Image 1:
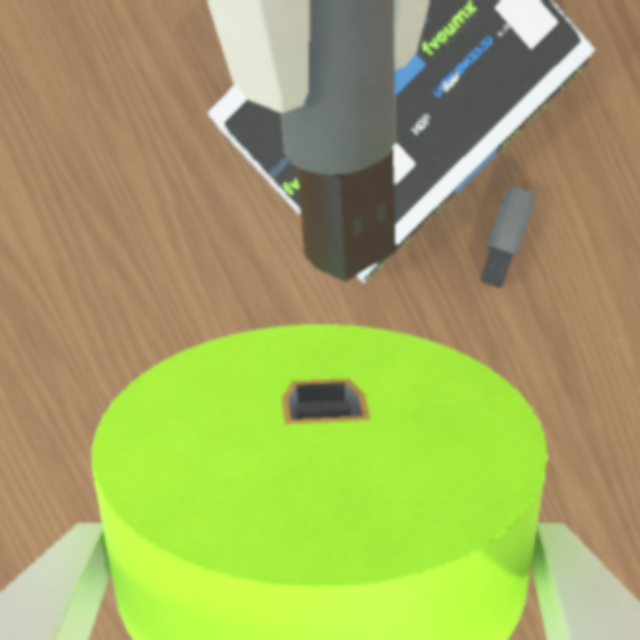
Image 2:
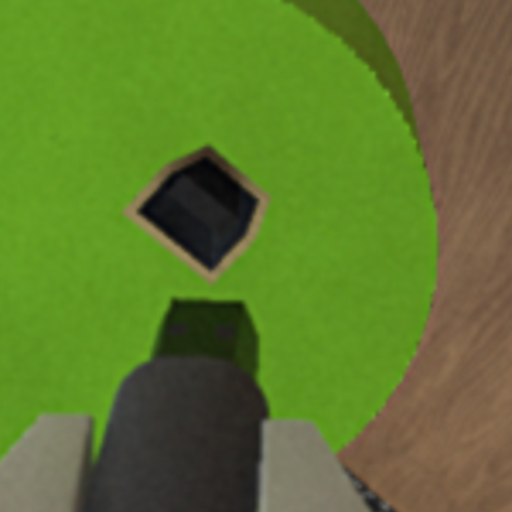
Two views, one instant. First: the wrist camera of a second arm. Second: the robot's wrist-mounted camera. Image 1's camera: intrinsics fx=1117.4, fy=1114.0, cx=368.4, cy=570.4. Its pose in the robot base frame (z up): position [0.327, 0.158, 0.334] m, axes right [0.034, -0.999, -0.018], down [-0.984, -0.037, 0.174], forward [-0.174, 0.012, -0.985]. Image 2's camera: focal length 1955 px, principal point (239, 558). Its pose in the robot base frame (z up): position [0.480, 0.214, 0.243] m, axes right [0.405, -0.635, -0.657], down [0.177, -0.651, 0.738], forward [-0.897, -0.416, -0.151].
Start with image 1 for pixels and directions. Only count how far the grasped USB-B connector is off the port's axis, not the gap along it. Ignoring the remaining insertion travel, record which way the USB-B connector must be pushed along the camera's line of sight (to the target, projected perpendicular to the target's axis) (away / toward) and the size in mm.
Away, 2 mm
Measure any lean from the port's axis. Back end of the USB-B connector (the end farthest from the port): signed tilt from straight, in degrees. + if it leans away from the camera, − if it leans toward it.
-4°
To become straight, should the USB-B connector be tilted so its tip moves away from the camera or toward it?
It should be tilted so its tip moves toward the camera.
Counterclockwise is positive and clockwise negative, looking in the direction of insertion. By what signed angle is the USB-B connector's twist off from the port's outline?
+41°
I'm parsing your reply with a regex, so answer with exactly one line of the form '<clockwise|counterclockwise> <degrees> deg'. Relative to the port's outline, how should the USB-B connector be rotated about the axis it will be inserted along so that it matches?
clockwise 41 deg
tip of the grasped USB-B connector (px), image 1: (346, 257)
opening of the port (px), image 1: (324, 400)
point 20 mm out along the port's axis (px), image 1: (322, 244)
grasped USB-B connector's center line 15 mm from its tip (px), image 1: (339, 120)
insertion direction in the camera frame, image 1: [-0.02, 0.75, 0.66]
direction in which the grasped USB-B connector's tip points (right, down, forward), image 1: [0.03, 0.70, 0.71]
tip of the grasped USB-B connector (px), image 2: (208, 340)
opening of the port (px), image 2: (203, 210)
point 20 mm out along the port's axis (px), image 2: (199, 310)
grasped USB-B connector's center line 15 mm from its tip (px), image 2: (188, 434)
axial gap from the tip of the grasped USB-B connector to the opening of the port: 19 mm
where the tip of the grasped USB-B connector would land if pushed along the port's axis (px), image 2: (210, 242)
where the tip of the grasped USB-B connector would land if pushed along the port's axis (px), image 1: (345, 407)
